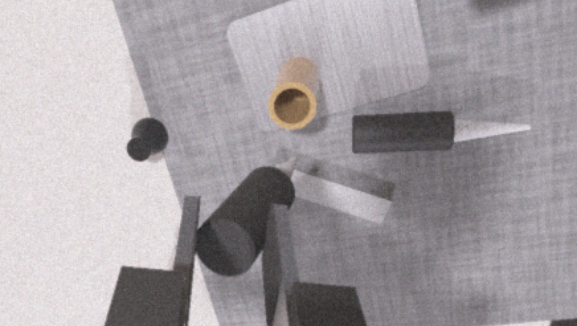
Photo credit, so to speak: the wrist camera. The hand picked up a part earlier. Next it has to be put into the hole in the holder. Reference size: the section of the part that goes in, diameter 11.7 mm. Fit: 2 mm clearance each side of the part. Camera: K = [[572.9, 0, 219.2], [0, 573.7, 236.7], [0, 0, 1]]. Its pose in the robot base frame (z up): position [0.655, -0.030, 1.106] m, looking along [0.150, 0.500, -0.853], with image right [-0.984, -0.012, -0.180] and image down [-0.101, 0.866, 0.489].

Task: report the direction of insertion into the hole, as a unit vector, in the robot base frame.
[0.00, 0.00, -1.00]
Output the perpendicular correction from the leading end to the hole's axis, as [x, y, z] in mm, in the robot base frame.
[3.8, -14.9, 0.0]
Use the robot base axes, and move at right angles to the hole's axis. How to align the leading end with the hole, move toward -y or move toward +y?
-y
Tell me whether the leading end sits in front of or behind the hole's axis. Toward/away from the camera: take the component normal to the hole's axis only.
behind
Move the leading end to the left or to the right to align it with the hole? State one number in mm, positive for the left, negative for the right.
5.6
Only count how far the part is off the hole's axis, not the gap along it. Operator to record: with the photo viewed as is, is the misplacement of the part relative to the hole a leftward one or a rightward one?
Rightward
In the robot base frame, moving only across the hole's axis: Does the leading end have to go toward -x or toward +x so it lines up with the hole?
+x
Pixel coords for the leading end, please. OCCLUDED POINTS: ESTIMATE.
[294, 159]
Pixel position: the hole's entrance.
[291, 106]
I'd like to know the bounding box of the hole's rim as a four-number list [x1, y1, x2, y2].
[273, 88, 310, 123]
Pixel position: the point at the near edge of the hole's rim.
[295, 88]
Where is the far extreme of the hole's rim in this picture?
[288, 123]
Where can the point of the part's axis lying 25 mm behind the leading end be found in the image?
[277, 180]
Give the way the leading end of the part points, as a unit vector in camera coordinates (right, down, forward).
[0.36, -0.43, 0.83]
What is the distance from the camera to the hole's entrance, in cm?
25.4 cm
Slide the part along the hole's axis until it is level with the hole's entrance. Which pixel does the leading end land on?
[298, 140]
